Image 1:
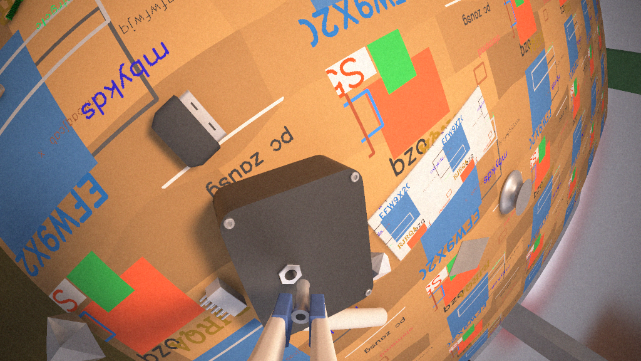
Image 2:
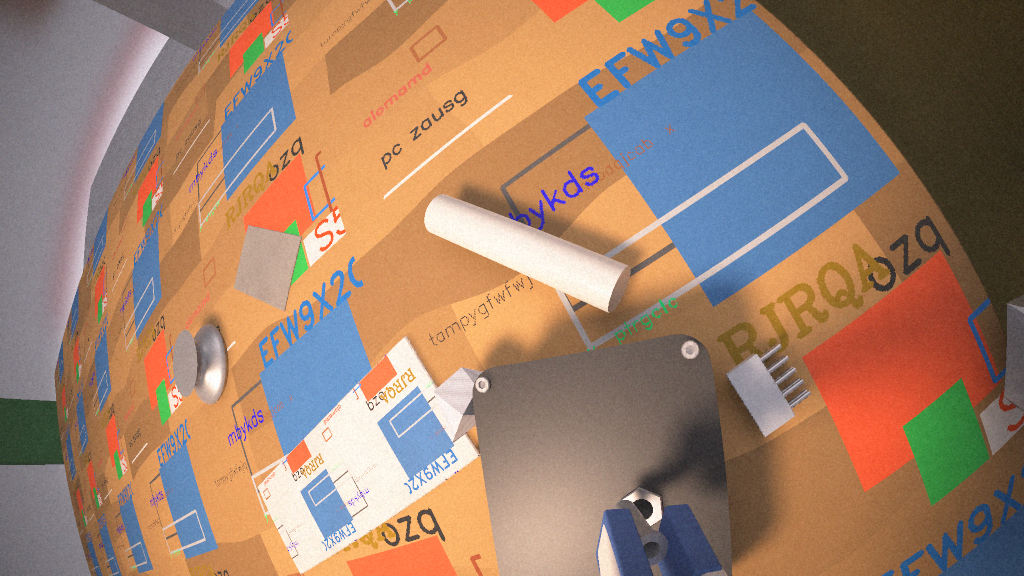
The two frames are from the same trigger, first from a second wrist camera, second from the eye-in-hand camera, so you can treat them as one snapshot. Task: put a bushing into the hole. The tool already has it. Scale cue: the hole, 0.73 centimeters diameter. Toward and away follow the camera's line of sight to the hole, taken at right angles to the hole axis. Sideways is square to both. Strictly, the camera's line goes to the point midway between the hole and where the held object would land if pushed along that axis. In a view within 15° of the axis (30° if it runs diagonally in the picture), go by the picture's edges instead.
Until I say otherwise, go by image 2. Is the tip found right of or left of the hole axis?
left
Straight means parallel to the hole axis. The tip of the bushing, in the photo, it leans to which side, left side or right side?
left
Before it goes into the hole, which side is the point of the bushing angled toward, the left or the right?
It's angled toward the left.
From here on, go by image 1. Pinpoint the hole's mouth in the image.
[290, 275]
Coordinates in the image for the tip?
[303, 284]
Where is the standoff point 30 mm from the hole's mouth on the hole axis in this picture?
[313, 309]
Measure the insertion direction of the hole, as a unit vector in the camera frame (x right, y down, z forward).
[-0.43, -0.28, 0.86]
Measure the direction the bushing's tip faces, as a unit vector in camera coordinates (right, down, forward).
[0.00, -0.28, 0.96]
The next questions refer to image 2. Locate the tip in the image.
[624, 510]
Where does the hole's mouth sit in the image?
[641, 509]
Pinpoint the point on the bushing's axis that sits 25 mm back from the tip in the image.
[649, 548]
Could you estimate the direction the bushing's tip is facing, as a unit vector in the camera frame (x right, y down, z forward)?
[0.00, 0.10, 1.00]
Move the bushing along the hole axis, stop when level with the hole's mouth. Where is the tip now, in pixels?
[629, 502]
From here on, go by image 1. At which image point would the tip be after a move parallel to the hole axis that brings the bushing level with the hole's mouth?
[297, 276]
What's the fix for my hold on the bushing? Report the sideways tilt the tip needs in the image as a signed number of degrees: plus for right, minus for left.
-22.5°
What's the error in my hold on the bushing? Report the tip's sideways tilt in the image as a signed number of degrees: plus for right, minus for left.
22.5°
